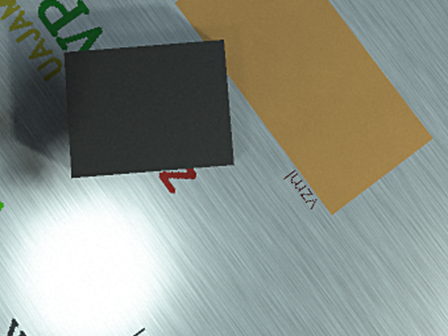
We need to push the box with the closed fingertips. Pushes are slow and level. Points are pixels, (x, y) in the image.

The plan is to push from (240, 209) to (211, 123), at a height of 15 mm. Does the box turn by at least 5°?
Yes.
